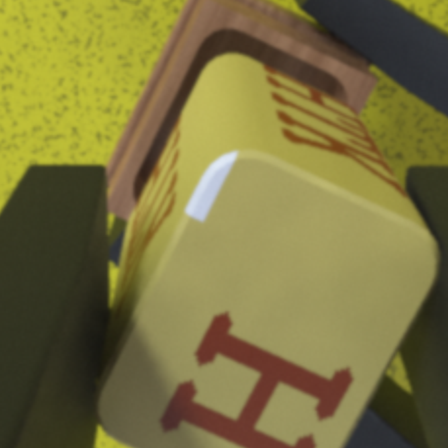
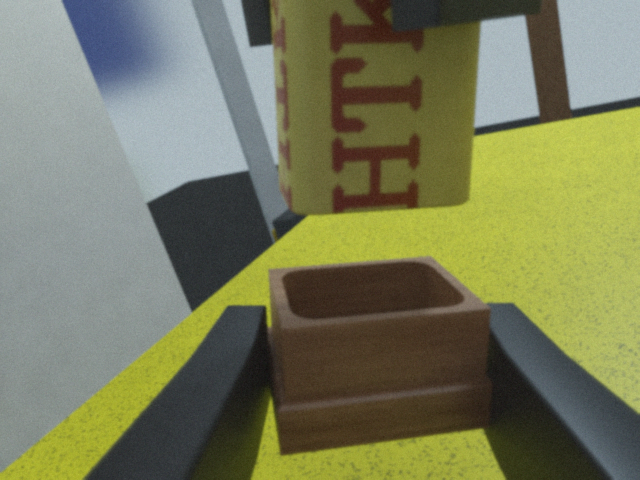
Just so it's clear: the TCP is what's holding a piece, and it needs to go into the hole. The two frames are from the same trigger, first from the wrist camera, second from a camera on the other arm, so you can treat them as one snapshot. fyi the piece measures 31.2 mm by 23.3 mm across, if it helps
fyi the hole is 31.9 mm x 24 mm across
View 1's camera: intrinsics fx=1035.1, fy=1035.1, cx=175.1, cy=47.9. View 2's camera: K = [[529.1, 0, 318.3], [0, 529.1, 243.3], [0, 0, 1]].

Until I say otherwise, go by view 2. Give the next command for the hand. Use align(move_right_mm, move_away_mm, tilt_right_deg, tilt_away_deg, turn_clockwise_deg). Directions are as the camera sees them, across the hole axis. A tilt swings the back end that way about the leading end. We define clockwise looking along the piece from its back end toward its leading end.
align(-0.1, 0.0, 0, 0, 0)
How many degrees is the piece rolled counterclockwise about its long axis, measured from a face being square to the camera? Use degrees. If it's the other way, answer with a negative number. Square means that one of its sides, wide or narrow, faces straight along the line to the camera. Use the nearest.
15
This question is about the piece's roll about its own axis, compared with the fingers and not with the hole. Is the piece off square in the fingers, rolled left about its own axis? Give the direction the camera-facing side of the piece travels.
Yes
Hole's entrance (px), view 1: (238, 145)
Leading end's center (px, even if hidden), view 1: (243, 182)
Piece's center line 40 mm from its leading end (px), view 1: (260, 312)
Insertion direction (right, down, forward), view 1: [0.02, -0.18, 0.98]
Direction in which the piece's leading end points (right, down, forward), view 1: [0.02, -0.19, 0.98]
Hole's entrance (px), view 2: (368, 286)
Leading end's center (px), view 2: (369, 196)
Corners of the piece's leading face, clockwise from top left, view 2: (280, 188), (426, 180), (474, 205), (294, 217)
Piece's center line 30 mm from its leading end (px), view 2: (370, 17)
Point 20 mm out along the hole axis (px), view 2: (368, 183)
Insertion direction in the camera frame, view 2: [0.02, 0.95, 0.31]
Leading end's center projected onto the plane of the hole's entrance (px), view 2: (368, 286)
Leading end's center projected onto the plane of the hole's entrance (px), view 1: (238, 145)
